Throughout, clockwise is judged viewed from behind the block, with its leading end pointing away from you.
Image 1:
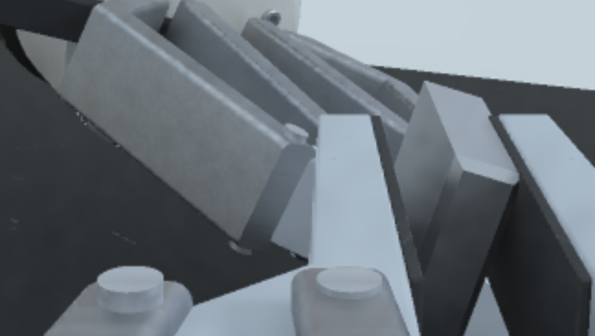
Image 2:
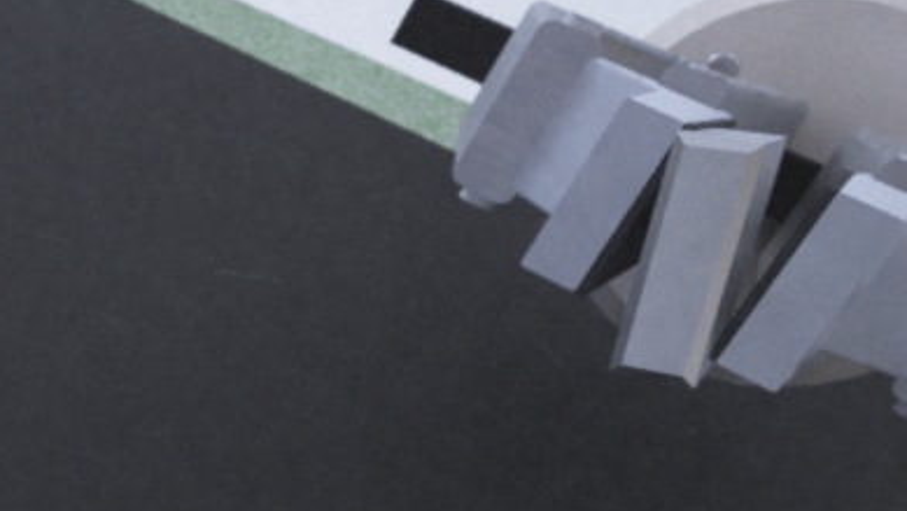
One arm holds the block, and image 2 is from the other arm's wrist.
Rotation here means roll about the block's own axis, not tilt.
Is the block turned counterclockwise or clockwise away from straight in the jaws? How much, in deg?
17° clockwise
